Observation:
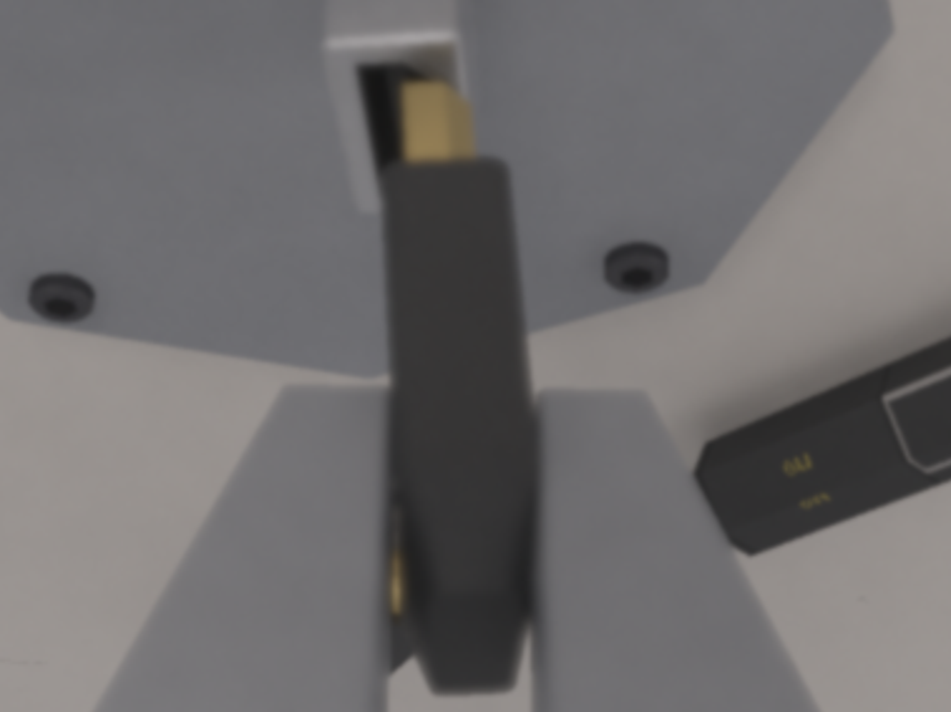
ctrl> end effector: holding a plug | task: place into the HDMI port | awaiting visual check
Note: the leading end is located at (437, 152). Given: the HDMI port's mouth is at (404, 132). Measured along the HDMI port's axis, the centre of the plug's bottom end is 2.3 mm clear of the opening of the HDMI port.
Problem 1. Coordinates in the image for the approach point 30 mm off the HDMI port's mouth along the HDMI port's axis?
(400, 511)
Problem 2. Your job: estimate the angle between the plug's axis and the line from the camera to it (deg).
47 deg
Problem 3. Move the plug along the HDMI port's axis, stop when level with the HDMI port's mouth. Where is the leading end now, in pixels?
(437, 127)
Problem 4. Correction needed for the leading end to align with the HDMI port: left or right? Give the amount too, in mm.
left, 2 mm
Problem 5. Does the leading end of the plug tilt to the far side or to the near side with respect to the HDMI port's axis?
far side
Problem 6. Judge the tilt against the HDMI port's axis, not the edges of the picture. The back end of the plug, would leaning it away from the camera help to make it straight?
Yes
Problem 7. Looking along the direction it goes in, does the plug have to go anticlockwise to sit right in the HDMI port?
Yes
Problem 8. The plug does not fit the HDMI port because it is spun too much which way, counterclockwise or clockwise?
clockwise
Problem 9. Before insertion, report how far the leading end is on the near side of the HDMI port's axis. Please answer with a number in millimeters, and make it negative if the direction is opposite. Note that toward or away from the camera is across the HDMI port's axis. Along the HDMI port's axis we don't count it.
1
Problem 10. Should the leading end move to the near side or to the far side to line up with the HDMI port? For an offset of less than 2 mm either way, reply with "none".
none
